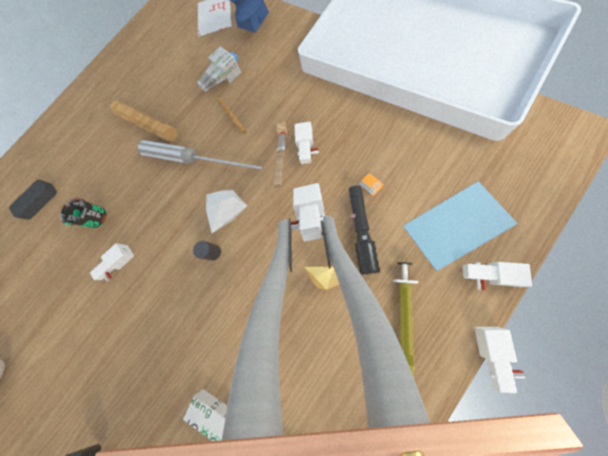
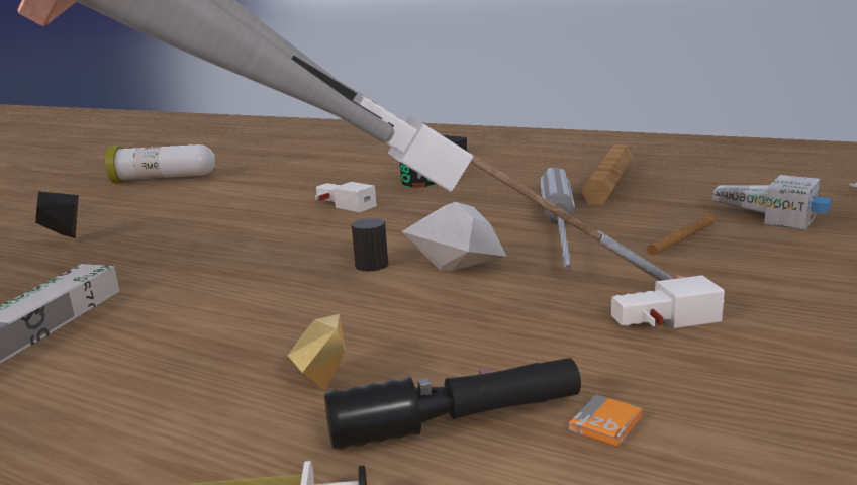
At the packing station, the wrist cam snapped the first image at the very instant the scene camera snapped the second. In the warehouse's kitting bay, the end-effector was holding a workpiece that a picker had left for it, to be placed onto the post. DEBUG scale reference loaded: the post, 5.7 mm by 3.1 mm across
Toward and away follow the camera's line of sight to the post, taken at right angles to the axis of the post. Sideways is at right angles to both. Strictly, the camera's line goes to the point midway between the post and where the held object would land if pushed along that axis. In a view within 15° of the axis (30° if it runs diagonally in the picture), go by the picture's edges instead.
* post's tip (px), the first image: (277, 185)
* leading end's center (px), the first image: (308, 195)
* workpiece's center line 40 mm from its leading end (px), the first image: (311, 232)
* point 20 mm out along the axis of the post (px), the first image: (275, 200)
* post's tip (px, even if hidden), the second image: (468, 156)
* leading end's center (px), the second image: (454, 169)
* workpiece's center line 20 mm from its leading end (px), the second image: (406, 139)
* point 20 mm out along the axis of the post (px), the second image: (425, 129)
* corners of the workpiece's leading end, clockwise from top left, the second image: (456, 147), (474, 156), (451, 192), (435, 181)
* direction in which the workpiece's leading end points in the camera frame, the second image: [0.80, 0.45, 0.41]
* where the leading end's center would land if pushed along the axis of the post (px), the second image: (478, 184)
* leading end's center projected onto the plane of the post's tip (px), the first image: (307, 187)

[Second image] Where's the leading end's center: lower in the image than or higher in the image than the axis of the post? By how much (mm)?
lower, 6.5 mm

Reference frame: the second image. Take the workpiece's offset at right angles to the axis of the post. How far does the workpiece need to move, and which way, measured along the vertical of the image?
6.5 mm toward the top

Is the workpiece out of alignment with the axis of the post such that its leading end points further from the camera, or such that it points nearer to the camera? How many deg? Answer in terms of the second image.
nearer, 1°

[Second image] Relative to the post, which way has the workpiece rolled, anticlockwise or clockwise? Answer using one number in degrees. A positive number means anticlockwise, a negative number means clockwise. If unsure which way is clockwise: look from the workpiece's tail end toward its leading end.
0

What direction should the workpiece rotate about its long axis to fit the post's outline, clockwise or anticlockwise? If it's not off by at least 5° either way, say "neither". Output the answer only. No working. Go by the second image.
neither

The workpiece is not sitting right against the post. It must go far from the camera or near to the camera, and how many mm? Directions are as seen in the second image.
Far from the camera, by 20.0 mm.

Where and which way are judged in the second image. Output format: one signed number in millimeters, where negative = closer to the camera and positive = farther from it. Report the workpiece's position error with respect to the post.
-20.0

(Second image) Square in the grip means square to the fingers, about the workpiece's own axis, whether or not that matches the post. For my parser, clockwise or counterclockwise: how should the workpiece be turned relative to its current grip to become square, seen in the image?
clockwise

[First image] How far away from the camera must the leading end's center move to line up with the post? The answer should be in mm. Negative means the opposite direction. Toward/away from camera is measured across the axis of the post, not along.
-1.3

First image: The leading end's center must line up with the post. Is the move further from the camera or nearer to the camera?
nearer

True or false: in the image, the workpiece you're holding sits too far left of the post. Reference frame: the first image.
False

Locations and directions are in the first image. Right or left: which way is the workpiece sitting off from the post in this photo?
right
